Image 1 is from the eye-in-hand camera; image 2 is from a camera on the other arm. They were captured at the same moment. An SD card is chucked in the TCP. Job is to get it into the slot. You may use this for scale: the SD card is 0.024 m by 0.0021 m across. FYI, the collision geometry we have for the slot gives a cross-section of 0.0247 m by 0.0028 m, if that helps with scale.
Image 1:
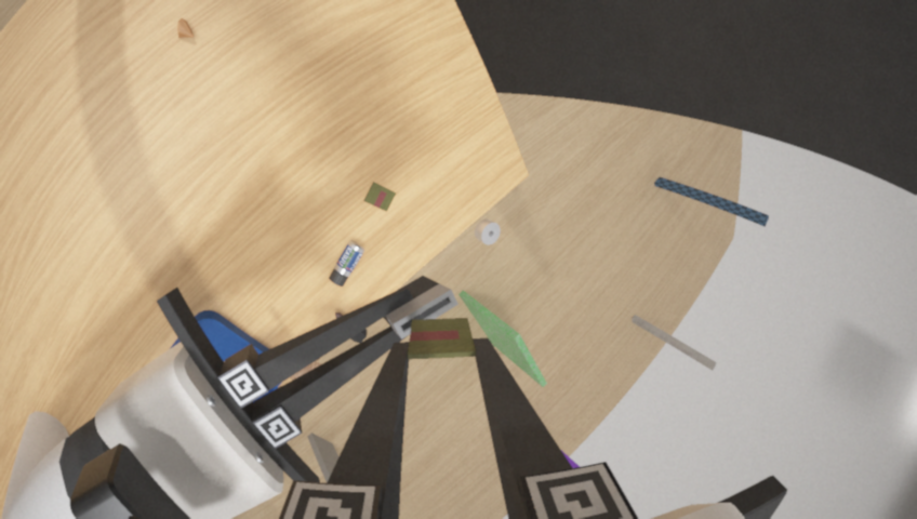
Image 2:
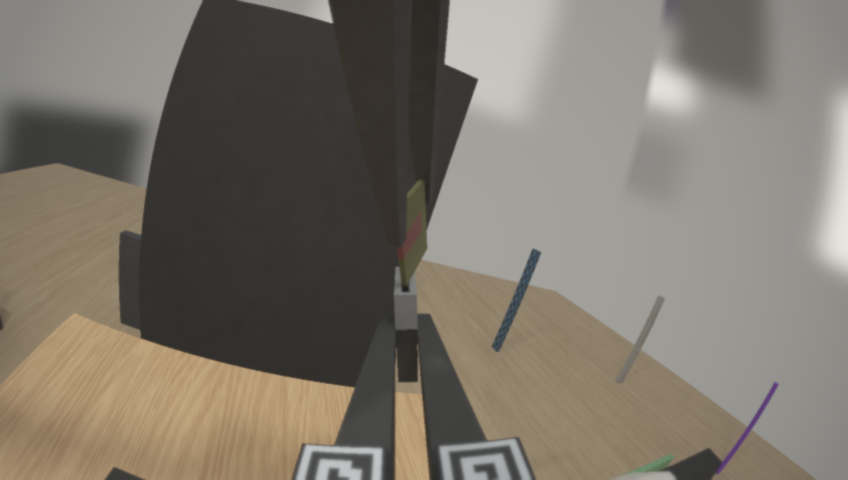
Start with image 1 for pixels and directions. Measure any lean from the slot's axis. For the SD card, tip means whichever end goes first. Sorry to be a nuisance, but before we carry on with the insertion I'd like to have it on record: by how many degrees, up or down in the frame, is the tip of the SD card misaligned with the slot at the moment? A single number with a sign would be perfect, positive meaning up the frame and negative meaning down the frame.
+5.4°
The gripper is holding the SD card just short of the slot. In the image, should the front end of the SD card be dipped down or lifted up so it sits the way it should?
down
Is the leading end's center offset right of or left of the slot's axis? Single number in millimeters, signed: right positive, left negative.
4.5
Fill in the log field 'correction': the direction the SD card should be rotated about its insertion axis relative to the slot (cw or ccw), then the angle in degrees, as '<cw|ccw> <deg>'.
ccw 23.0
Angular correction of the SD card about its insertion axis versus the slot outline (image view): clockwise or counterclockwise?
counterclockwise
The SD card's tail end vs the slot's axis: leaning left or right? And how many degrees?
20.6° left
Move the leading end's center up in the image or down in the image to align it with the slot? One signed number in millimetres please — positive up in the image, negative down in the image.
2.4
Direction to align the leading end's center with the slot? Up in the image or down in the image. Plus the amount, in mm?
2.4 mm up
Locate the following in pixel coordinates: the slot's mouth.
[426, 314]
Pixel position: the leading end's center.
[439, 320]
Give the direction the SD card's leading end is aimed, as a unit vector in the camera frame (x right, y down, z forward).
[-0.08, -0.24, 0.97]
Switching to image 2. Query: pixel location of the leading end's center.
[415, 266]
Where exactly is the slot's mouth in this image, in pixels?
[405, 279]
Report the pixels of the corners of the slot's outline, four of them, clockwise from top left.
[401, 269], [408, 268], [409, 291], [401, 291]
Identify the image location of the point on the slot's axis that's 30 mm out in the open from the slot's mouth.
[404, 202]
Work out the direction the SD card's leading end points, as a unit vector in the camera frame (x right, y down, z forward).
[0.03, 0.81, 0.59]
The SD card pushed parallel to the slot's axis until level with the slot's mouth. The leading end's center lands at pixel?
[415, 276]
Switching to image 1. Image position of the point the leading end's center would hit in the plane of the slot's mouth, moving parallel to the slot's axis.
[436, 318]
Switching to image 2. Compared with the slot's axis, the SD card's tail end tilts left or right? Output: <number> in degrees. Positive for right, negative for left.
-3.4
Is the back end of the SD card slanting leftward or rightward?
It slants leftward.
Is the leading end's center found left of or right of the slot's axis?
right
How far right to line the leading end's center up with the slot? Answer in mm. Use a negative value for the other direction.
-4.0
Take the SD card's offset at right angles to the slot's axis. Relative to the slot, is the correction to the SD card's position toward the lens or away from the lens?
Toward the lens
